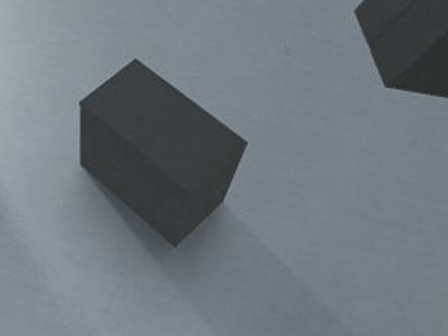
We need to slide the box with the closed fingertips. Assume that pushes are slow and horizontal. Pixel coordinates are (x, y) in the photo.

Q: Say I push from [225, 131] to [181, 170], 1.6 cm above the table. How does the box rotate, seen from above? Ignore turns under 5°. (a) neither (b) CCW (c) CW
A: c
